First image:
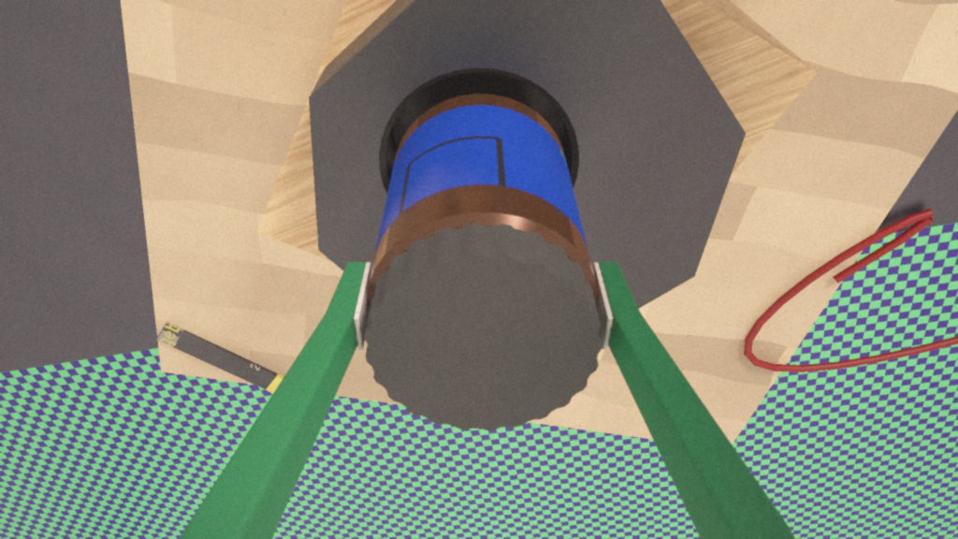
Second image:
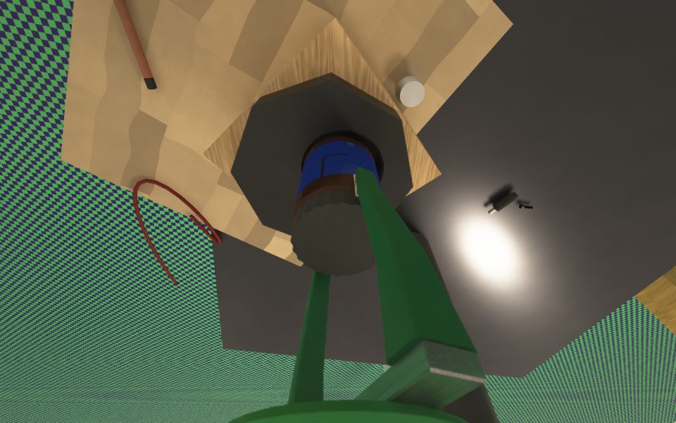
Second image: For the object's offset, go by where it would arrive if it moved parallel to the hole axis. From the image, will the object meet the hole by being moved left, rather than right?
No
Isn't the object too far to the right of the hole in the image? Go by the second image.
No
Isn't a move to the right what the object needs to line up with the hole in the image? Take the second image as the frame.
Yes
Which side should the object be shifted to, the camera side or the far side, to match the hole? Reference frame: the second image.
The far side, 0.7 mm.
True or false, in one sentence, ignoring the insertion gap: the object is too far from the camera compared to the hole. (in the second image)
False, it is not too far from the camera.
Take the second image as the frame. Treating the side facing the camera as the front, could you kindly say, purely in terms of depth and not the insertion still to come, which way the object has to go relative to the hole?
Toward the back
